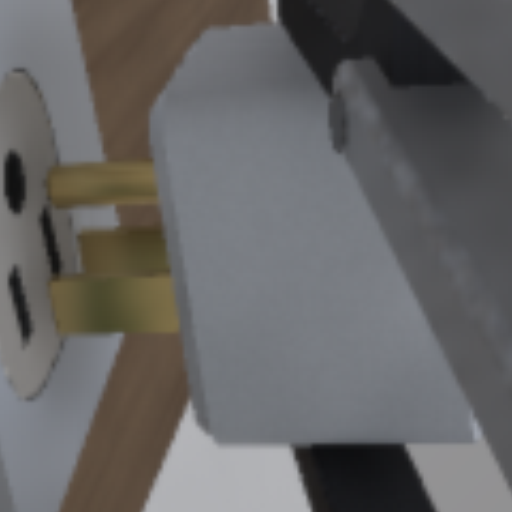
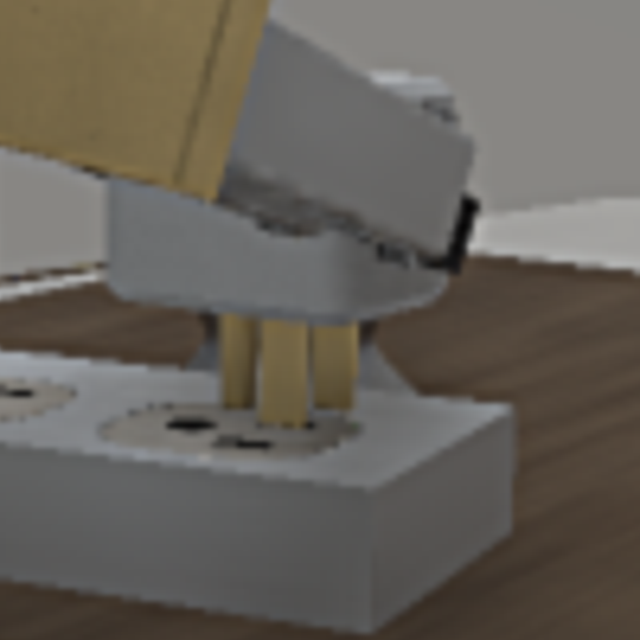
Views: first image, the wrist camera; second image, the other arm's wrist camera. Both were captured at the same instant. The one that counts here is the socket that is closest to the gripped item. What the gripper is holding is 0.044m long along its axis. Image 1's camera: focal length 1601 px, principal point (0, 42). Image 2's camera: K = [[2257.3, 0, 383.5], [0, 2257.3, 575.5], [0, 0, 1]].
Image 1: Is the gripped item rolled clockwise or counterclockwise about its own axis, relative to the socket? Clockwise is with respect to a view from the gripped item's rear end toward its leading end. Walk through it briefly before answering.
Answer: Across its leading end, its midline runs from (47, 167) to (72, 306)
Matched to the socket, that would run from (45, 171) to (74, 301)
So it's rolled about 7° clockwise
Final answer: clockwise

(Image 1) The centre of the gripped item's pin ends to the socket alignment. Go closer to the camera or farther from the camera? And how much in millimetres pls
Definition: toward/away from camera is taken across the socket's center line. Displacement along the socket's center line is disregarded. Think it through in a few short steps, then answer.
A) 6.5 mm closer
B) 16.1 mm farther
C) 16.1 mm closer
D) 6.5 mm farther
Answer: Image 1: leading end at (60, 237), socket at (26, 231)
Image 2: leading end at (275, 413), socket at (231, 429)
Let g be the gap along the axis, d the offset away from image 1's camera, and s the offset downward in image 1
s ≈ 0.8 mm
In image 1 it looks 3.6 mm out along the axis: 0.94 g + 0.33 d = 3.6
In image 2 it looks 5.8 mm across the axis (right is positive): 0.82 d + 0.57 s = 5.8
Solving: g = 1.5 mm, d = 6.5 mm
Final answer: A

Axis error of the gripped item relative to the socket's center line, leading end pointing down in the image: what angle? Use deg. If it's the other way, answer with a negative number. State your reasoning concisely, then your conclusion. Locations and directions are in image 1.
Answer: Leading end at (60, 237)
30 mm back along its center line: (337, 222)
If it were straight, that would be at (337, 223)
The difference has a component of 0.6 px up in the image
At about 9.79 px/mm, that's 0.6 / 9.79 = 0.1 mm
Its rear end leans asin(0.1 / 30) = 0° that way
Final answer: 0

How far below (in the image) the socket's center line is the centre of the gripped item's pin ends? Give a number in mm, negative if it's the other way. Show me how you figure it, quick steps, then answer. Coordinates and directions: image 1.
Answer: Leading end at (60, 237), socket at (26, 231)
Gap along the axis ≈ 1.6 mm
Pushed straight in, it lands at (46, 238)
Its miss has a component of 7.7 px down in the image
Scale that way ≈ 9.36 px/mm
Offset = 7.7 / 9.36 = 0.8 mm
Final answer: 0.8
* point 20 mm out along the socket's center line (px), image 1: (212, 221)
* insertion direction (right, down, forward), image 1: [-0.94, 0.09, 0.33]
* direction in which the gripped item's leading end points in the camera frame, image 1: [-0.94, 0.09, 0.32]
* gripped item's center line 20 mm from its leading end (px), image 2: (277, 262)
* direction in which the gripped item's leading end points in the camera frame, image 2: [-0.03, 0.96, 0.28]
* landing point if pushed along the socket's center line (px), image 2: (274, 424)
